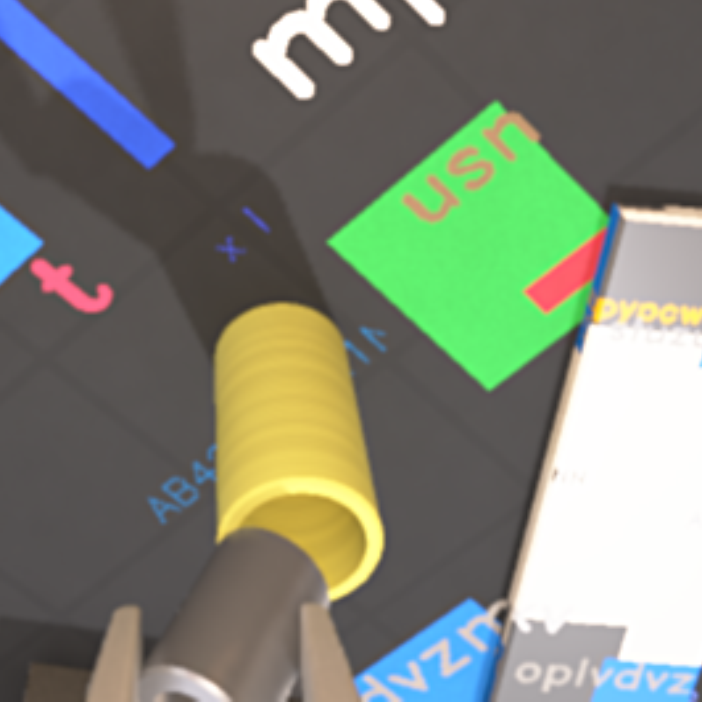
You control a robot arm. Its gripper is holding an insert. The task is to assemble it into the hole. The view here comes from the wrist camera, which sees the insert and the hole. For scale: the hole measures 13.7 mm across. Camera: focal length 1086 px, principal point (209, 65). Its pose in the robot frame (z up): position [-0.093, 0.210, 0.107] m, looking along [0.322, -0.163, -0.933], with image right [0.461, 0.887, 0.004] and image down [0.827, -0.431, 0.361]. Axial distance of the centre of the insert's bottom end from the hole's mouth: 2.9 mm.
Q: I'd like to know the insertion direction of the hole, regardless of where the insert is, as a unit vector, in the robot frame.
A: [0.00, 0.00, -1.00]
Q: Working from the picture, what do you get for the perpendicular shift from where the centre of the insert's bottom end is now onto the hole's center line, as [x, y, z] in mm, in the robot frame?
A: [0.3, 3.3, 0.0]
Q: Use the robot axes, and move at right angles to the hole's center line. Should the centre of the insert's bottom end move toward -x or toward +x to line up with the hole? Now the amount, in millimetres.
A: 0 mm
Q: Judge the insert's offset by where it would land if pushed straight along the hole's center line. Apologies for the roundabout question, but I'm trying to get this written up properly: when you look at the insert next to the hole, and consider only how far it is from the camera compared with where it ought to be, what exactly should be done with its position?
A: Move it closer to the camera
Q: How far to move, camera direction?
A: 1 mm toward the camera.
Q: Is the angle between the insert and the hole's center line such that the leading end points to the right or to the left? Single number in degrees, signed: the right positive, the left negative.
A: 26.6
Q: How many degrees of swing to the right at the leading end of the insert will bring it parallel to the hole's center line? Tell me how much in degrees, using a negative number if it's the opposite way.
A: -26.6
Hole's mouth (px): (300, 545)
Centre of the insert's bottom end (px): (271, 578)
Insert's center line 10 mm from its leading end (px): (228, 658)
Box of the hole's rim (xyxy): [233, 492, 367, 596]
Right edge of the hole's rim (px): (367, 540)
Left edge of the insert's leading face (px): (216, 561)
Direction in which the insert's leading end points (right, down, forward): [0.44, -0.34, 0.83]
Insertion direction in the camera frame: [0.00, -0.36, 0.93]
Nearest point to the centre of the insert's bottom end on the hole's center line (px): (302, 568)
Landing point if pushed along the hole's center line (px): (270, 555)
